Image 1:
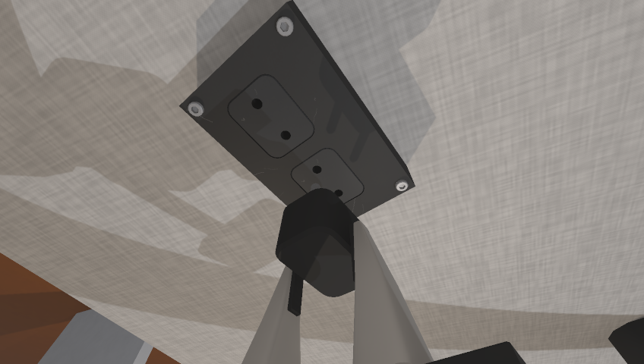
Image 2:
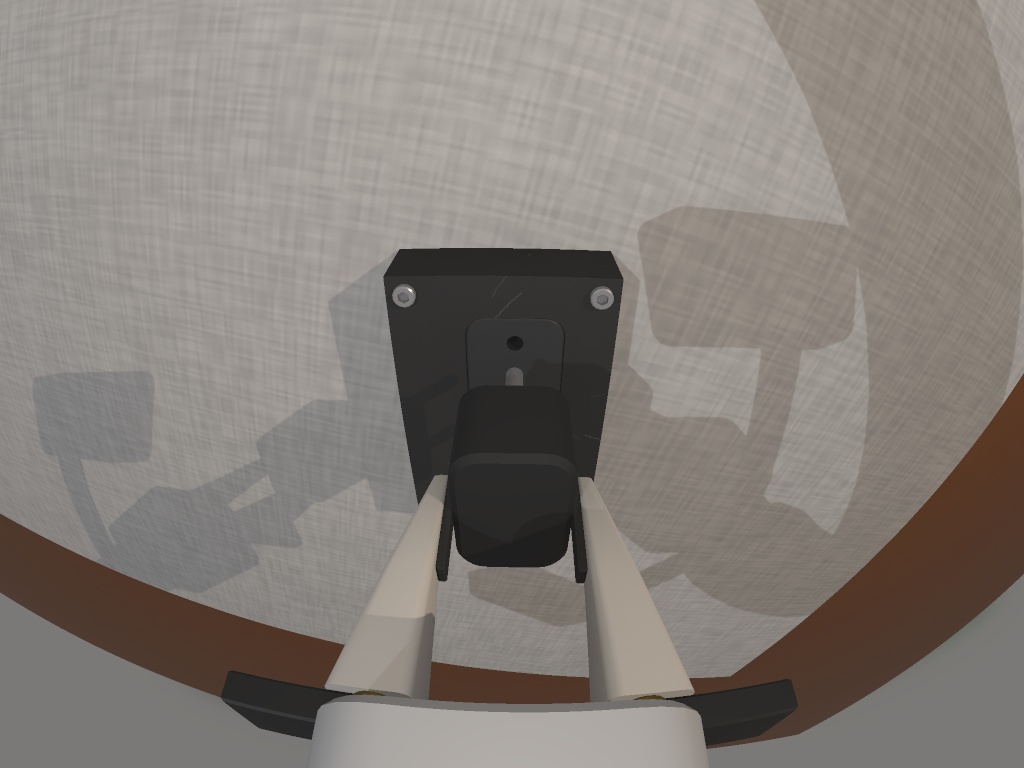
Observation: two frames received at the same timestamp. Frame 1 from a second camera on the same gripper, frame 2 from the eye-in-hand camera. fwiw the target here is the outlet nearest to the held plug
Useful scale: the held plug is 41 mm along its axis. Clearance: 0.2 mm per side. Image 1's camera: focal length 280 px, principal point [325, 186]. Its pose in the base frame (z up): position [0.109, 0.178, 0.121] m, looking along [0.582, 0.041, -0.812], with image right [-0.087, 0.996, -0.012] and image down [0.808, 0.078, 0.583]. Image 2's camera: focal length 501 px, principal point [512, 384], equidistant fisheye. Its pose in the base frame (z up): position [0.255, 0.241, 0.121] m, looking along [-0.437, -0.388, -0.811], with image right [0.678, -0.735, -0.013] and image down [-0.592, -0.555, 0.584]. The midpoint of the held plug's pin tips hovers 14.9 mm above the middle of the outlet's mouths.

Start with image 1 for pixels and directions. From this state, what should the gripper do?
It's lined up and straight, so guide it straight in.
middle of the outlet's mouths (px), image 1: [328, 181]
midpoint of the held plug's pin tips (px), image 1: [327, 199]
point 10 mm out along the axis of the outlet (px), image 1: [327, 193]
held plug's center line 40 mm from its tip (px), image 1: [327, 266]
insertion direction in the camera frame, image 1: [0.01, -0.58, 0.81]
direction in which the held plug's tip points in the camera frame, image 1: [0.01, -0.58, 0.81]
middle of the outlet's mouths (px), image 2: [514, 371]
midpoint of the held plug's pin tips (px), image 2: [514, 402]
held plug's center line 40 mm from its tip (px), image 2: [512, 518]
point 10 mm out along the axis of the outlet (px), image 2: [514, 391]
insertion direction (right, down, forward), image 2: [0.01, -0.58, 0.81]
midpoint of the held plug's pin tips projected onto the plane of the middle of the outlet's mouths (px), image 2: [514, 371]
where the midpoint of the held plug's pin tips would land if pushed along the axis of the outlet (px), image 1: [328, 181]
